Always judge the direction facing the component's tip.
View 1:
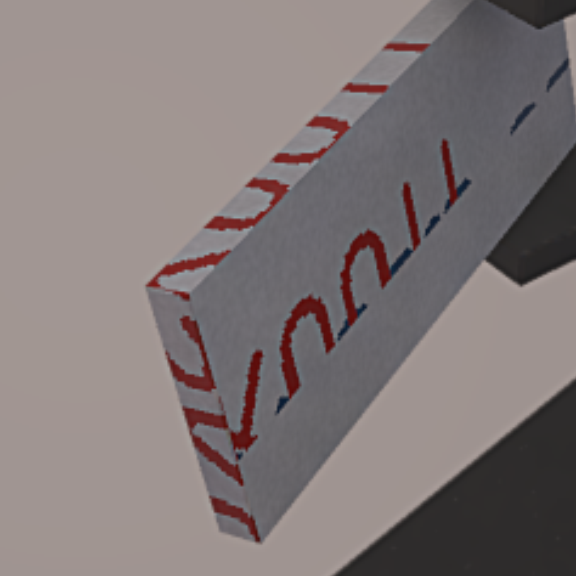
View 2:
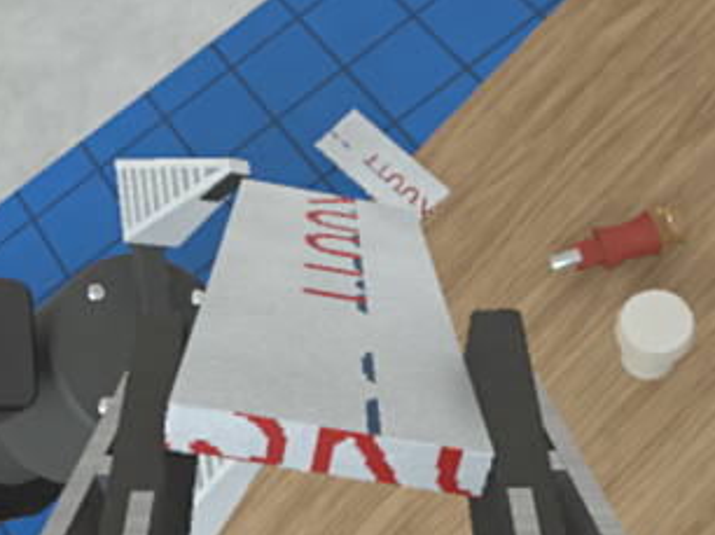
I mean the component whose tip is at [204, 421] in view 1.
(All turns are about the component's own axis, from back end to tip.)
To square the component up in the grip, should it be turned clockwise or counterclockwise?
Clockwise
